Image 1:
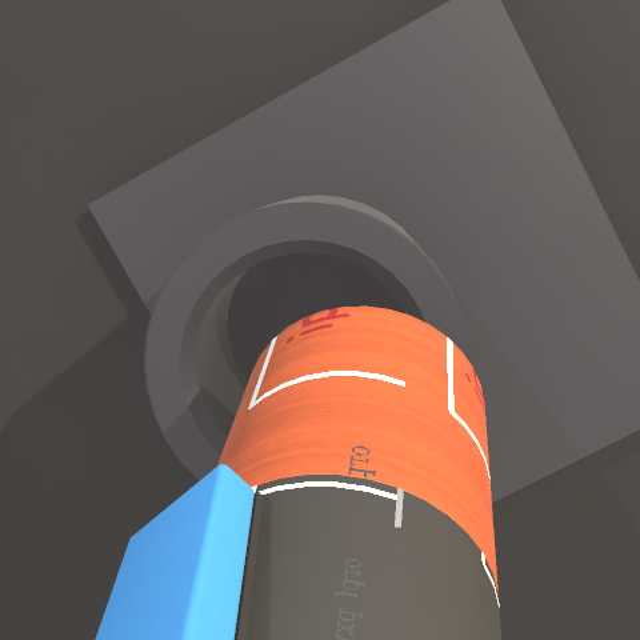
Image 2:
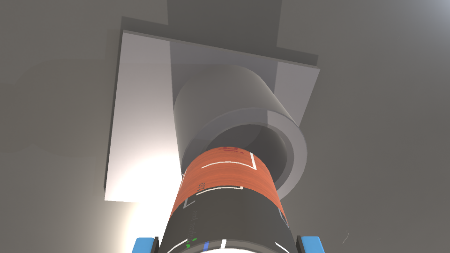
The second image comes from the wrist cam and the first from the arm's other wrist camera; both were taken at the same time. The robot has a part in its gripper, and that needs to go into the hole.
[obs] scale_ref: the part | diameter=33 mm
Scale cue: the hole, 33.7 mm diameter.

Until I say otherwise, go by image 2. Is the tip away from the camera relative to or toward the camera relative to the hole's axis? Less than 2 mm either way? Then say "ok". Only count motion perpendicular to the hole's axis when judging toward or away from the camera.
ok
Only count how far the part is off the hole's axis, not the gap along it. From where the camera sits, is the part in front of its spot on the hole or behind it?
behind
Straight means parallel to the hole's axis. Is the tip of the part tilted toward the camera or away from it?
away
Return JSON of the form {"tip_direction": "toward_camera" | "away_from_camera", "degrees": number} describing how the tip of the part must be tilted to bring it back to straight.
{"tip_direction": "toward_camera", "degrees": 18.8}
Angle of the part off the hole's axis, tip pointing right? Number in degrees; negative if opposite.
5.3
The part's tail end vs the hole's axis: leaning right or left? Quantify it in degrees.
left, 5.3°
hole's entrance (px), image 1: (306, 367)
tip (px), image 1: (364, 410)
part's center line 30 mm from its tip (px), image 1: (342, 564)
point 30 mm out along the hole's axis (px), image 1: (291, 423)
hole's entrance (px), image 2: (246, 166)
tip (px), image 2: (227, 190)
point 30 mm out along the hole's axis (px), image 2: (269, 223)
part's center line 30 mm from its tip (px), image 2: (227, 234)
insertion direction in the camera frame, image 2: [-0.18, -0.48, 0.86]
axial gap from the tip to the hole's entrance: 8.5 mm
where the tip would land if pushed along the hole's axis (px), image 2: (222, 176)
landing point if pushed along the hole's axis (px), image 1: (364, 395)
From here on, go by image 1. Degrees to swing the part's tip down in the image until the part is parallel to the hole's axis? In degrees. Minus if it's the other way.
18.8
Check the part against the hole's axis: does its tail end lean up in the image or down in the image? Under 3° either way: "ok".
down
